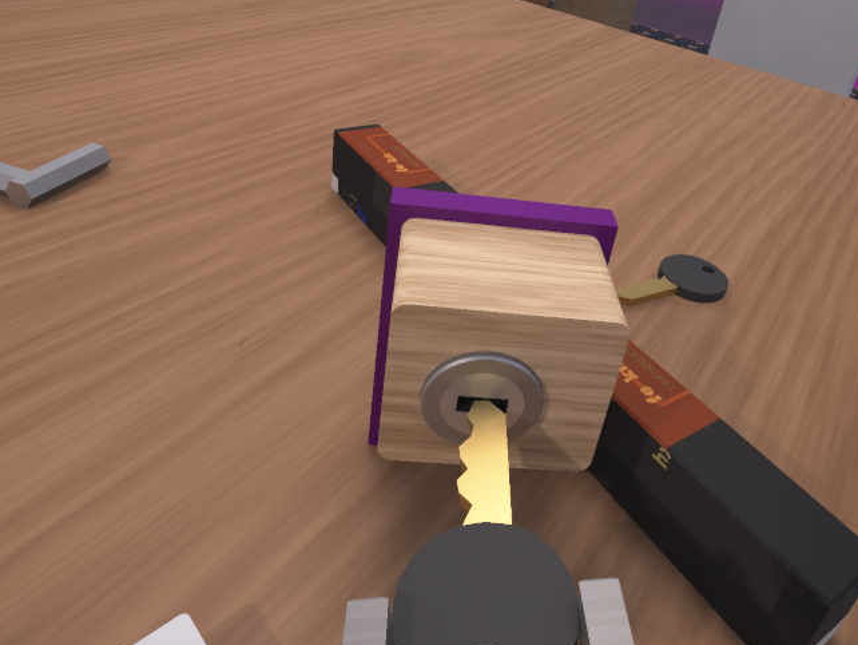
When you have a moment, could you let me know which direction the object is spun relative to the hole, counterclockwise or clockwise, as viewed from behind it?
Counterclockwise
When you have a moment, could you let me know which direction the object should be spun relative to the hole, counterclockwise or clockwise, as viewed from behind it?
Clockwise
